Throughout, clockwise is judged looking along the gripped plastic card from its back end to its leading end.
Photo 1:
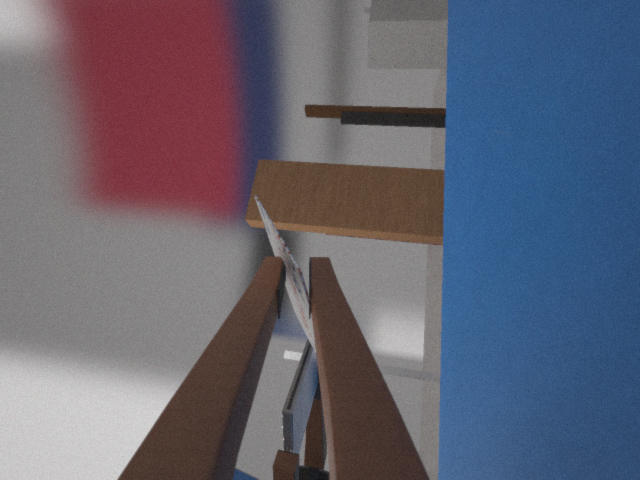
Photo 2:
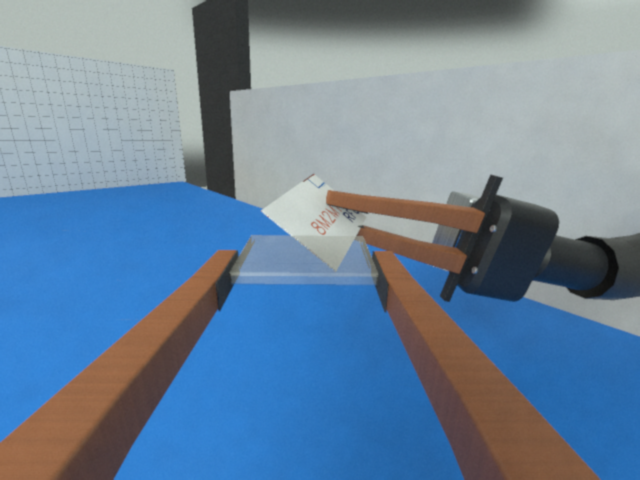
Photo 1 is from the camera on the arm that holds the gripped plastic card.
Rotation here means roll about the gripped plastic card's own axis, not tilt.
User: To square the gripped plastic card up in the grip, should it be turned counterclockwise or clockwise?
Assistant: Clockwise

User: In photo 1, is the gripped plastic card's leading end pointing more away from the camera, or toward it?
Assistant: Away

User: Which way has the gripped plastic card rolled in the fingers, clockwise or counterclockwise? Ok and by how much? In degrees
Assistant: Counterclockwise, 23.8°
